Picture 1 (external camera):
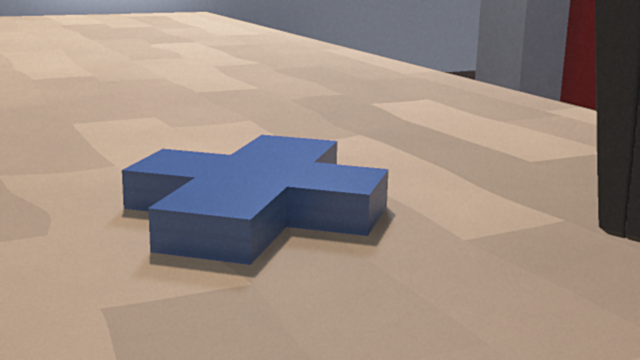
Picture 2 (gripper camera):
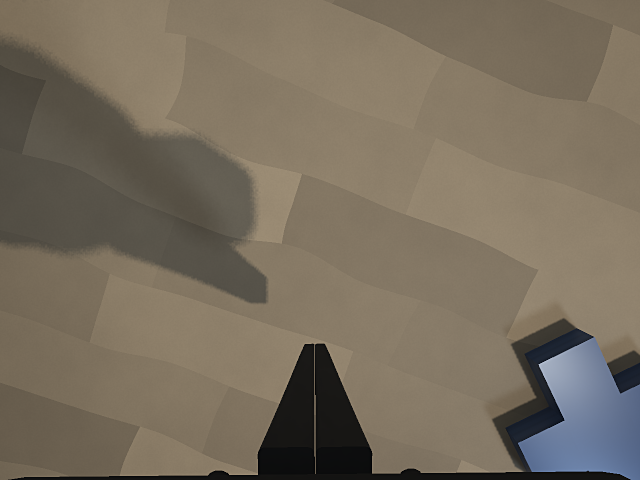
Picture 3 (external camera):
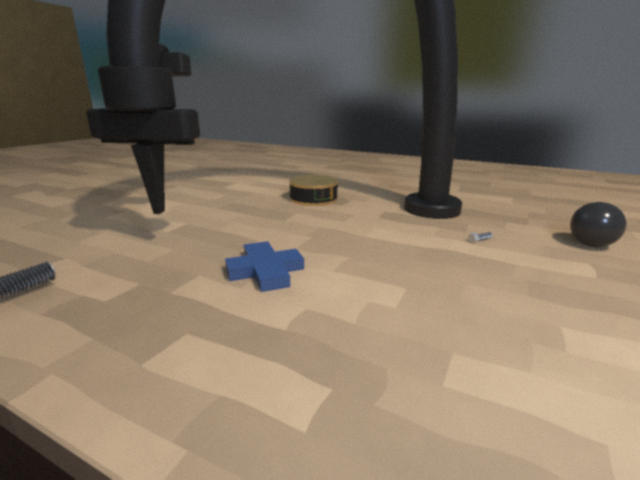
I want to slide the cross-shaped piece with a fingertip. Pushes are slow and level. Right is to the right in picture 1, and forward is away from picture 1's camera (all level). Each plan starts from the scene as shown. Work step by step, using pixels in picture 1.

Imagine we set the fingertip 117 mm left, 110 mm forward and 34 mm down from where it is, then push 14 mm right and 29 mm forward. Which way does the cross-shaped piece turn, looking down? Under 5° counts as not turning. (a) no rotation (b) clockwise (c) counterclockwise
Center of mass: [256, 188]
Path: [92, 205] to [158, 179]
Looking along the push, its line passes 32 mm left of the center of mass.
Pushing on the left turns it clockwise.
Answer: b

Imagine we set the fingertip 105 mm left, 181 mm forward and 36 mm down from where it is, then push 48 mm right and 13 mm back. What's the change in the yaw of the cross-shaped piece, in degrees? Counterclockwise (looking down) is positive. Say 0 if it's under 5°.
Center of mass: [256, 188]
Path: [174, 154] to [301, 165]
Looking along the push, its line passes 36 mm left of the center of mass.
Pushing on the left turns it clockwise.
Answer: -23

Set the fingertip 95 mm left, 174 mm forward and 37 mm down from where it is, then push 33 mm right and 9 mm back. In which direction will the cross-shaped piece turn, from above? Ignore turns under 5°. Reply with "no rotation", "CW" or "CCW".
Center of mass: [256, 188]
Path: [197, 162] to [286, 170]
Looking along the push, its line passes 32 mm left of the center of mass.
Pushing on the left turns it clockwise.
Answer: CW

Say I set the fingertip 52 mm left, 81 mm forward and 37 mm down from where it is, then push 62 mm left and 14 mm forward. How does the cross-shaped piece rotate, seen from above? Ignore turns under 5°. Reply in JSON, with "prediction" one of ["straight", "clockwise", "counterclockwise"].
Center of mass: [256, 188]
Path: [312, 254] to [90, 232]
Looking along the push, its line passes 47 mm left of the center of mass.
Pushing on the left turns it clockwise.
Answer: {"prediction": "clockwise"}
